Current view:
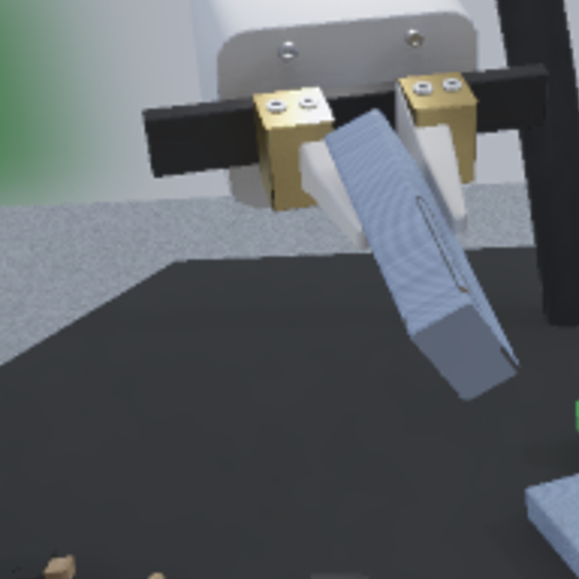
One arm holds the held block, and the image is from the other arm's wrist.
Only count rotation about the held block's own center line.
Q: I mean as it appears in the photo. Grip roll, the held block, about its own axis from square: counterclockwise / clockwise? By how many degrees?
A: 27° counterclockwise
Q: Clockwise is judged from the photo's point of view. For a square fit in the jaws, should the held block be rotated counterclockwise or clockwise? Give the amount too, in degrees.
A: 27° clockwise
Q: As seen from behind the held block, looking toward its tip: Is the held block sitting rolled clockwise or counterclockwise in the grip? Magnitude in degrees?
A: 27° clockwise
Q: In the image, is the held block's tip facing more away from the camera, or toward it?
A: toward
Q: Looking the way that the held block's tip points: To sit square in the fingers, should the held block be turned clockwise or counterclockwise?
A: counterclockwise
